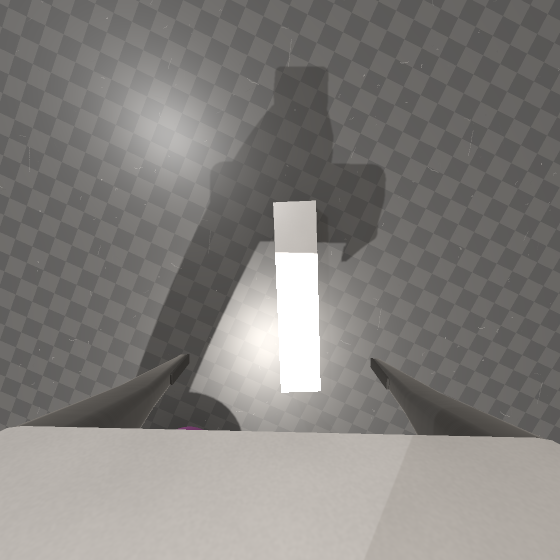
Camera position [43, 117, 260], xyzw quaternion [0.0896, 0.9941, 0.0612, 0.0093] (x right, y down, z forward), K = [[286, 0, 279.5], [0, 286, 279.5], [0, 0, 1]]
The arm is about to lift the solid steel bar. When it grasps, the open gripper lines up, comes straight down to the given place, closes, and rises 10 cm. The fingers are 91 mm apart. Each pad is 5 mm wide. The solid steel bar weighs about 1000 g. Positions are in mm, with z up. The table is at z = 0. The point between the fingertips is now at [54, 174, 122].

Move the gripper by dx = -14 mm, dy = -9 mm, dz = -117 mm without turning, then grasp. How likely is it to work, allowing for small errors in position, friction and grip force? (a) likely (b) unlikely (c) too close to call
a
